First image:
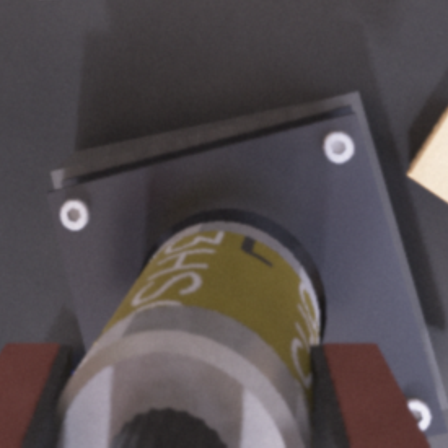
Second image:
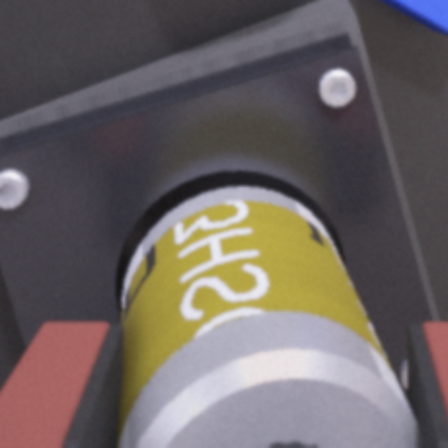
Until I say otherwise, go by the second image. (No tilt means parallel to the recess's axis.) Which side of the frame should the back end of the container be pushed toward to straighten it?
Left
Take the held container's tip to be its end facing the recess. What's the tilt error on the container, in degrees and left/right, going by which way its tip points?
5° left
